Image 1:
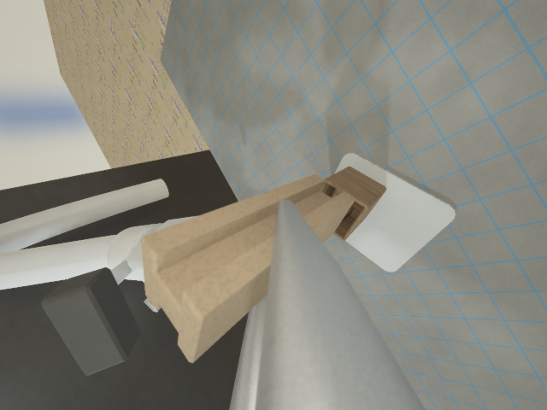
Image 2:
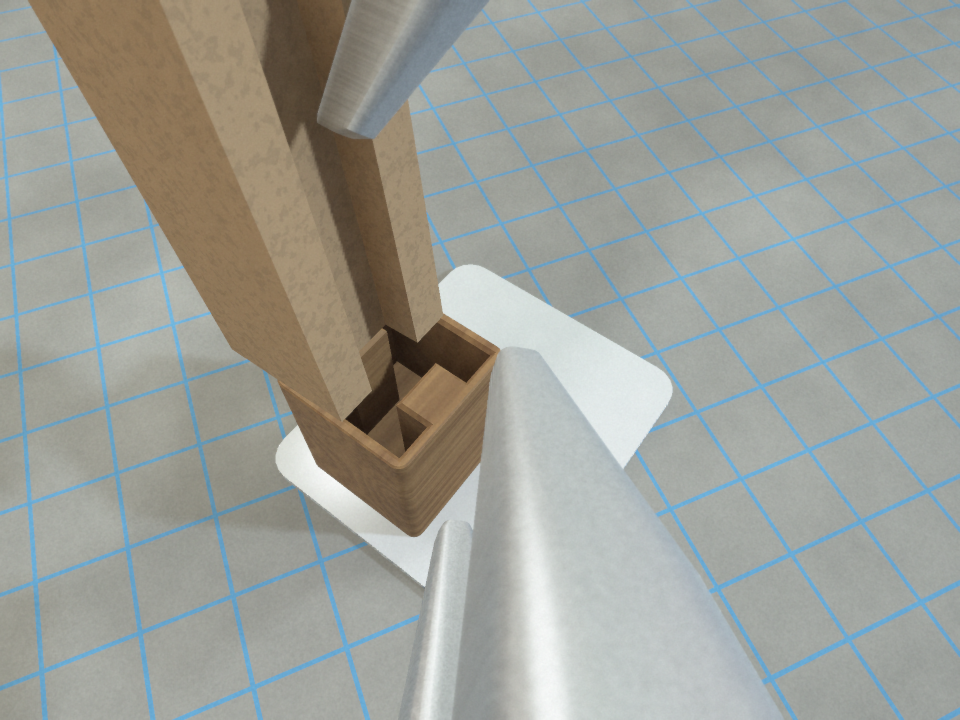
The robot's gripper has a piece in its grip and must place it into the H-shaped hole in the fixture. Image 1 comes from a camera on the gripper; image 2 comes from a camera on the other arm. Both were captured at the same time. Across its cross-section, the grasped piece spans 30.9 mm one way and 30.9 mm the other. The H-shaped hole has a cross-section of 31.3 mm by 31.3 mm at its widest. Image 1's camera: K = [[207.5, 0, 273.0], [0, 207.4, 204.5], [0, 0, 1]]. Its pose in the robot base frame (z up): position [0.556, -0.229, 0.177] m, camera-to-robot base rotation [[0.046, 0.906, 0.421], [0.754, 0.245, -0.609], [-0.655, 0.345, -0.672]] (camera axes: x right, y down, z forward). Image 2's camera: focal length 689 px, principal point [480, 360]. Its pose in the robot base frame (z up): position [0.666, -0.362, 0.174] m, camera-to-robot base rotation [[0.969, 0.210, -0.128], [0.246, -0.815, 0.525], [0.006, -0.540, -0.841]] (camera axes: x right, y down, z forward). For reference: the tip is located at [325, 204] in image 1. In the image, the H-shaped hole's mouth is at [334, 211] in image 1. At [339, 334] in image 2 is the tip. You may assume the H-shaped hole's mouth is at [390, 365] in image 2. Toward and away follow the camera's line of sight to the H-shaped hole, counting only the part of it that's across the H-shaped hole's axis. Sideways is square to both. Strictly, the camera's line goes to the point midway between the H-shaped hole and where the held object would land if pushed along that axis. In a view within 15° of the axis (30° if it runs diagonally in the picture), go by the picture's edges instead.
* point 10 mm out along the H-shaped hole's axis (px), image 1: [327, 216]
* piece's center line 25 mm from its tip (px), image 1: [306, 215]
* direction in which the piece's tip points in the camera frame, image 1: [0.62, -0.28, 0.73]
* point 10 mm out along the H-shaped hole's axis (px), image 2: [385, 339]
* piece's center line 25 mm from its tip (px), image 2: [307, 247]
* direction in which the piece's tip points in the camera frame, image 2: [0.06, 0.59, 0.81]
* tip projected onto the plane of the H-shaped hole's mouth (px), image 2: [347, 363]
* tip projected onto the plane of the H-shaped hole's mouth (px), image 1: [332, 198]
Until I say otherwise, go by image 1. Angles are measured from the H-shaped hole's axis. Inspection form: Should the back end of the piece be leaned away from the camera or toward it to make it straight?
The back end should be leaned 5° away from the camera.
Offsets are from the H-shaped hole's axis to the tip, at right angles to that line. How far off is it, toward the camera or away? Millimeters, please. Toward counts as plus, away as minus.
+5.6 mm
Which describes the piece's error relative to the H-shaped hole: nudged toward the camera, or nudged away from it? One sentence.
It's nudged toward the camera.
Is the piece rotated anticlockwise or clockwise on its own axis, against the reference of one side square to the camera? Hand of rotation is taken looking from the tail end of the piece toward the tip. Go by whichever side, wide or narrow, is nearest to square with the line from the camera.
anticlockwise
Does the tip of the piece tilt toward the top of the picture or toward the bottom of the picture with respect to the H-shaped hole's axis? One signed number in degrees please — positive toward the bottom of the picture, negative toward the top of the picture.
1
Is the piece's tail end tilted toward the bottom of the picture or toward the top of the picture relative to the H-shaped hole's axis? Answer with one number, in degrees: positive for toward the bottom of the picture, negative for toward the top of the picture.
-1
